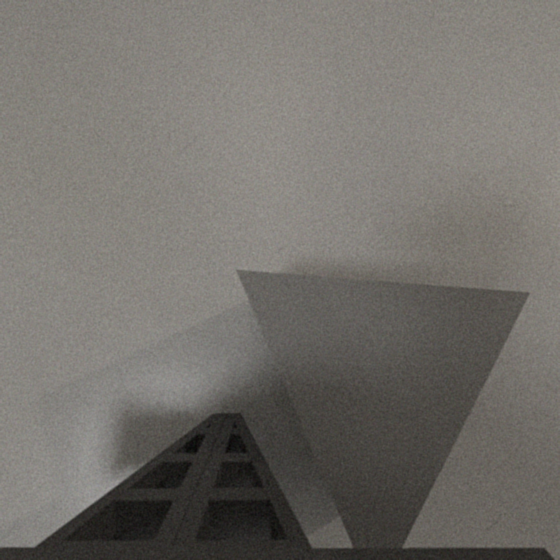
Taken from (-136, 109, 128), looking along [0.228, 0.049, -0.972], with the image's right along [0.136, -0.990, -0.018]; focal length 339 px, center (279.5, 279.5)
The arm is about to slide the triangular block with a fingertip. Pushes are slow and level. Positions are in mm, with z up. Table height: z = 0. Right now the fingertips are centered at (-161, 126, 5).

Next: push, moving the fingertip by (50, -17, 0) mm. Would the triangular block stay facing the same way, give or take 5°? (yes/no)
no

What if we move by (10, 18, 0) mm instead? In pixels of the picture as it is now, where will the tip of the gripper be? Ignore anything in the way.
(182, 389)
